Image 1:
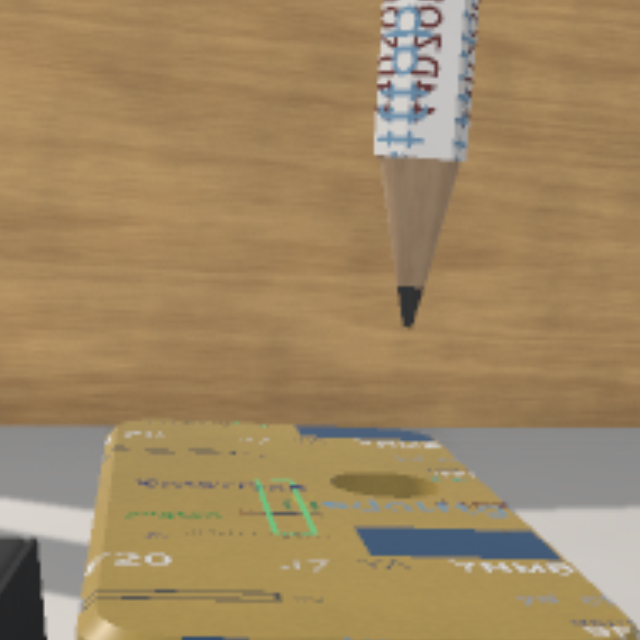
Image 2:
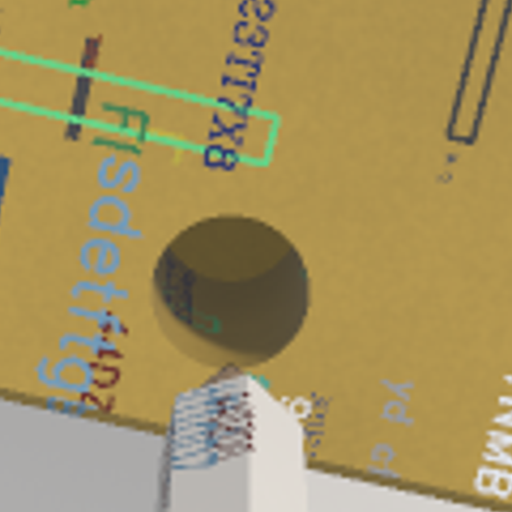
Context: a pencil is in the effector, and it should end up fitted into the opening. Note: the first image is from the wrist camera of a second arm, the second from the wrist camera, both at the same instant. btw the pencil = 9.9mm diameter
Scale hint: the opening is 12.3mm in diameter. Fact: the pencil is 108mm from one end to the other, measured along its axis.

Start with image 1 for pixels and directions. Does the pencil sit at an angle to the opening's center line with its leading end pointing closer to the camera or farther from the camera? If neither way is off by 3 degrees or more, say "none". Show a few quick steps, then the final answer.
If it were straight, the pencil would be seen about 84° from end-on
It's seen about 84° from end-on
Its back end leans 84 - 84 = 0°
=> none
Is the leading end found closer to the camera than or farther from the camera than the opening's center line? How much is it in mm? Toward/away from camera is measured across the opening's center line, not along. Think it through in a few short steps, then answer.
Image 1: leading end at (407, 327), opening at (385, 484)
Image 2: leading end at (230, 370), opening at (230, 293)
Let g be the gap along the axis, d the offset away from image 1's camera, and s the offset to the right in image 1
s ≈ 1.1 mm
In image 1 it looks 17.0 mm out along the axis: 0.98 g + 0.21 d = 17.0
In image 2 it looks 0.0 mm across the axis (right is positive): 0.91 d - 0.41 s = 0.0
Solving: g = 17.2 mm, d = 0.5 mm
=> farther, 0.5 mm
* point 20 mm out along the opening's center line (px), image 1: (399, 301)
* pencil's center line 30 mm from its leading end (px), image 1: (429, 31)
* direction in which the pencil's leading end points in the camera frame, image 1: [-0.07, 0.97, 0.23]
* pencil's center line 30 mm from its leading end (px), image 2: (230, 503)
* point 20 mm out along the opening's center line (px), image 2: (230, 365)
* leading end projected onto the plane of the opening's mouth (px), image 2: (230, 307)
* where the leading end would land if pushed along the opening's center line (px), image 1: (395, 484)
